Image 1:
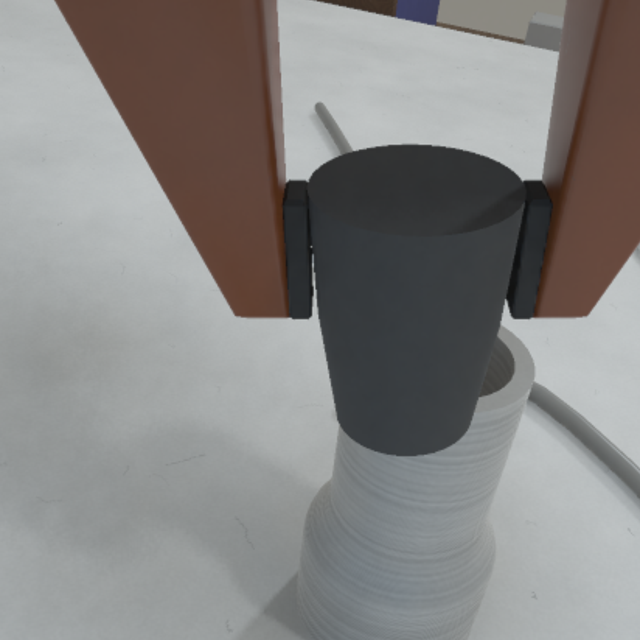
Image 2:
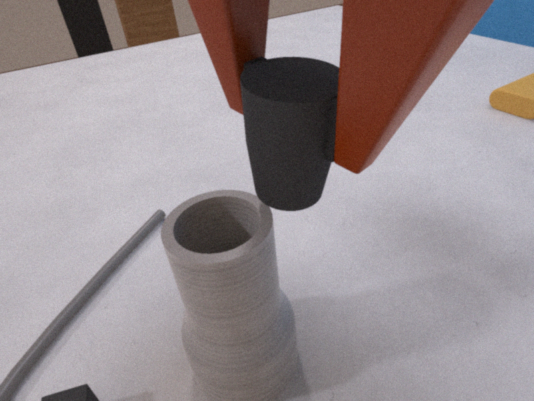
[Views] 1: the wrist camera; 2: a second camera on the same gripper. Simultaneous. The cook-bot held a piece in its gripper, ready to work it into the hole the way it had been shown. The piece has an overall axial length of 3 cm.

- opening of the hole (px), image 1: [442, 352]
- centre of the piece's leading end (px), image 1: [403, 410]
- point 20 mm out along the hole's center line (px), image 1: [471, 229]
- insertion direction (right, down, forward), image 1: [-0.12, 0.74, 0.66]
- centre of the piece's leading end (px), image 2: [288, 188]
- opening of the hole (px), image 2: [217, 222]
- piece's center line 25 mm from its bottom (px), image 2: [293, 98]
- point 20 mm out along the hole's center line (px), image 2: [202, 152]
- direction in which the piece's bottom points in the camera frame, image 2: [0.00, 0.75, 0.67]
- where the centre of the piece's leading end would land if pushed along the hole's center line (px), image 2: [289, 198]
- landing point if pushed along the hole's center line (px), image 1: [399, 430]

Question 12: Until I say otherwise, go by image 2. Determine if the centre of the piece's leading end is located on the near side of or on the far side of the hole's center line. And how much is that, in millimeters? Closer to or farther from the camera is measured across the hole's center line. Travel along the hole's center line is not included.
far side, 6 mm

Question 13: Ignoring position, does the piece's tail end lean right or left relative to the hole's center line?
right

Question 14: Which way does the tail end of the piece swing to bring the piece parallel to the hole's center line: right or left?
left

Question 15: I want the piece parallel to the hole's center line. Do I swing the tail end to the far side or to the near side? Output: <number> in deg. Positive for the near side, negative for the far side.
-5.2

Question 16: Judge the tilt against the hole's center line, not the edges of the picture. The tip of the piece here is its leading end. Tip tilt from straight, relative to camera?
5.2° away from the camera.

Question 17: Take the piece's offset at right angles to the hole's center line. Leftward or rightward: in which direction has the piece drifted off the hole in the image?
Rightward

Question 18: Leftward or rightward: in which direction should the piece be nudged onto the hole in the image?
Leftward

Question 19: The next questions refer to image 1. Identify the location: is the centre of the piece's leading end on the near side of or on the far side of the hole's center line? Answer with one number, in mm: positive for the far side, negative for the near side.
-20
